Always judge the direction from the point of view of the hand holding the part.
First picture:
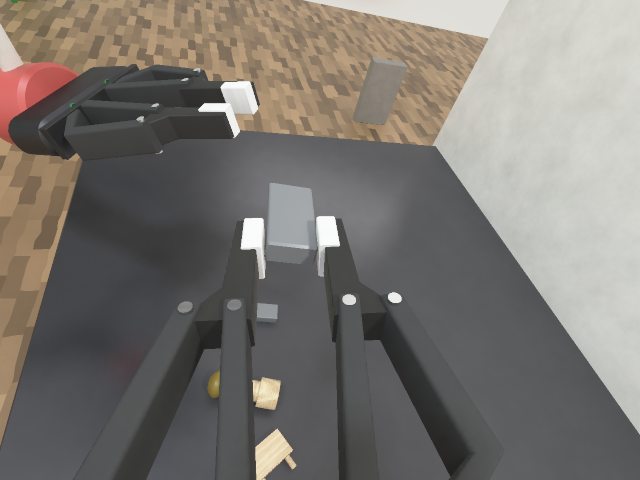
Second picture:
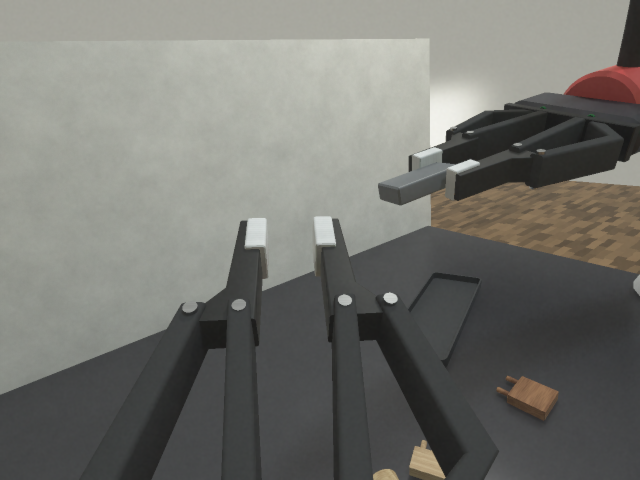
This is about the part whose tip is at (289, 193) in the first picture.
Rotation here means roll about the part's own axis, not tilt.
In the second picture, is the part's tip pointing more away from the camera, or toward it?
toward

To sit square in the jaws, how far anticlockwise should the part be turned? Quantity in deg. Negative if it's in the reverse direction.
11.1

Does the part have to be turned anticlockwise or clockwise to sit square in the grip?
anticlockwise
